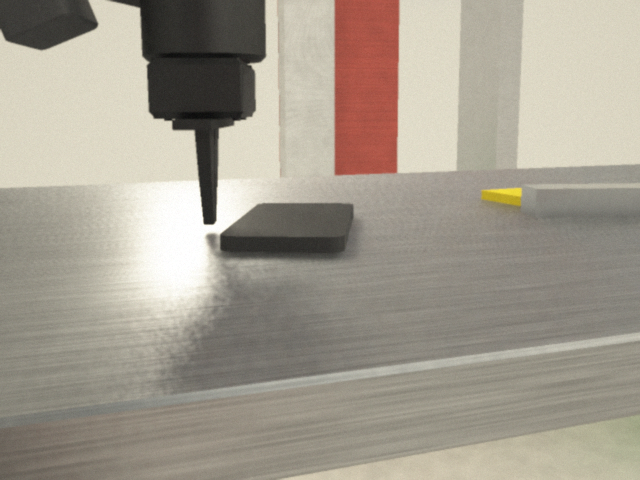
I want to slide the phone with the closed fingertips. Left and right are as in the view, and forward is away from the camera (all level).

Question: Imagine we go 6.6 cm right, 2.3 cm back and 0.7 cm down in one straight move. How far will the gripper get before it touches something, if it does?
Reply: About 1.6 cm
